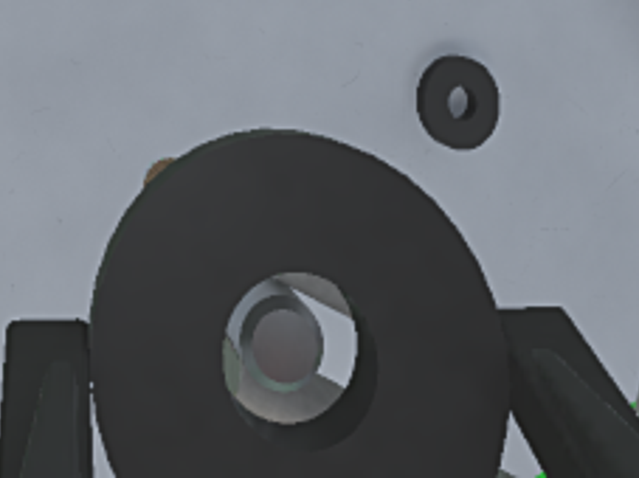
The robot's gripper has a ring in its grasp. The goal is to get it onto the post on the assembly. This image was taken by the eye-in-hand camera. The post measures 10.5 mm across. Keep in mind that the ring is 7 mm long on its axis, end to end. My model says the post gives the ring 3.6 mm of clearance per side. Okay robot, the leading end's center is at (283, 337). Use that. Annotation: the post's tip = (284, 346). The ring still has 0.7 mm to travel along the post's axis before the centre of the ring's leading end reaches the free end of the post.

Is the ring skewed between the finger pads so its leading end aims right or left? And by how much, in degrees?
0 deg

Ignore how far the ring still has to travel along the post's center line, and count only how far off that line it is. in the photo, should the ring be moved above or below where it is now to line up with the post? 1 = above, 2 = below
2

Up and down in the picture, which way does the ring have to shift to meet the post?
Down

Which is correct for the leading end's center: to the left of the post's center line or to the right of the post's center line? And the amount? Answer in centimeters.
0.0 cm

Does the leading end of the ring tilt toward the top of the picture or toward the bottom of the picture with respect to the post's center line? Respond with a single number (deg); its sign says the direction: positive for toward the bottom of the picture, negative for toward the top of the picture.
0

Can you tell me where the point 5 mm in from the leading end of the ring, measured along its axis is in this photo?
(295, 352)

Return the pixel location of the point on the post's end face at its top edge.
(282, 309)

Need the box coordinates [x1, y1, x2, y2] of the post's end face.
[252, 309, 316, 383]

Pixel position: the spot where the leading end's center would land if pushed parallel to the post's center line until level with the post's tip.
(282, 335)

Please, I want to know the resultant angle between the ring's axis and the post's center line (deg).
0
